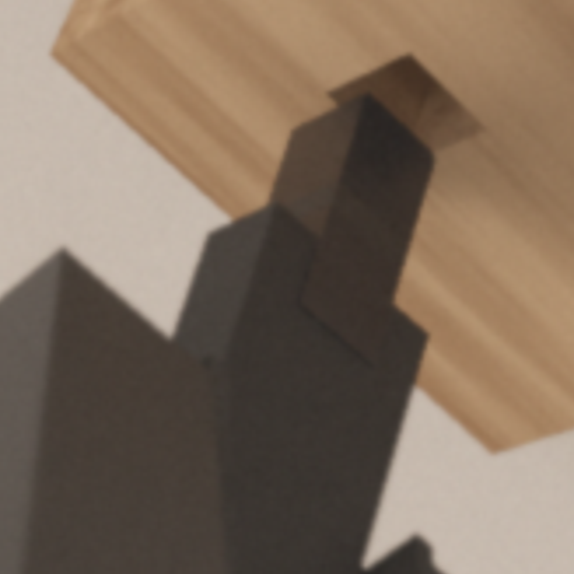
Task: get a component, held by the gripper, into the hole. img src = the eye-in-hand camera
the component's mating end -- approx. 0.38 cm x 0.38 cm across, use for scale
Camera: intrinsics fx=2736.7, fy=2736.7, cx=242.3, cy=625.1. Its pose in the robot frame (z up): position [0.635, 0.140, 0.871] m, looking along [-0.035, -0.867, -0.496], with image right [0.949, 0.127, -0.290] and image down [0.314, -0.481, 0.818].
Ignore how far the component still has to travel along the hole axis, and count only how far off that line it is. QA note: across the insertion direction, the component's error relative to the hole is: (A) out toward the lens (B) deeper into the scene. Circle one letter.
B
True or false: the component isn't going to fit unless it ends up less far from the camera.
True
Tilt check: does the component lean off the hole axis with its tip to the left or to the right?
Left
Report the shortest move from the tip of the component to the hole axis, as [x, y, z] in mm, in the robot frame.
[1.1, 1.7, 0.0]
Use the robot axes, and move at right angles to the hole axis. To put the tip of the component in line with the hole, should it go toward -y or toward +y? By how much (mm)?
1.7 mm +y
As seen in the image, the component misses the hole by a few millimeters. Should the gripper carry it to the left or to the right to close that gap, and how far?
To the right, 1.0 mm
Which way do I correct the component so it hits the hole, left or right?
right
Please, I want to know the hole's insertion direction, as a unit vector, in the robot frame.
[0.00, 0.00, -1.00]
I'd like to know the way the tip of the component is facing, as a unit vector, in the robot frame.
[-0.03, 0.01, -1.00]
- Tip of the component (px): x=366, y=135
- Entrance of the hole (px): x=405, y=111
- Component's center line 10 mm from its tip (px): x=298, y=351
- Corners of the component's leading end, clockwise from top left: x=302, y=123, x=368, y=91, x=430, y=148, x=364, y=178
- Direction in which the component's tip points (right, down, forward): [0.26, -0.83, 0.49]
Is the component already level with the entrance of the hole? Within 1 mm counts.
Yes
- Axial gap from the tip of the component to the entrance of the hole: 0.2 mm
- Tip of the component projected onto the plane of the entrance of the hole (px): x=368, y=131
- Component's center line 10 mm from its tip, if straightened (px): x=288, y=347
